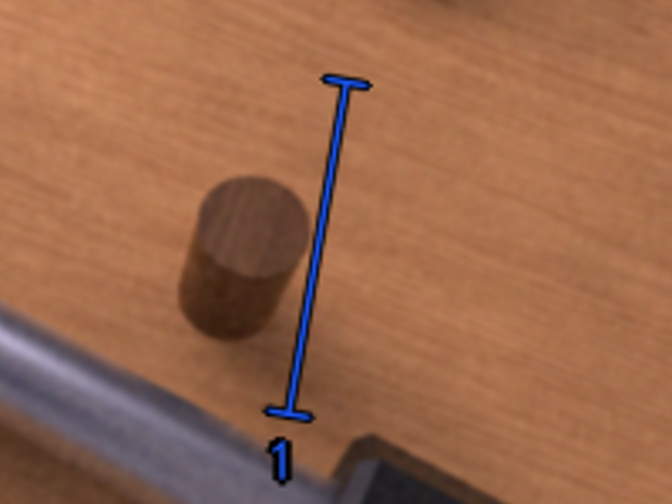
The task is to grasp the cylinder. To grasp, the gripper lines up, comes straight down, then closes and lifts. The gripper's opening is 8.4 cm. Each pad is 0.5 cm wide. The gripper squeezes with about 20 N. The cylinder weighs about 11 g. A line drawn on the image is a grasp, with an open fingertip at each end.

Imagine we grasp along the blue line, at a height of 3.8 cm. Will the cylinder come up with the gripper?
No.
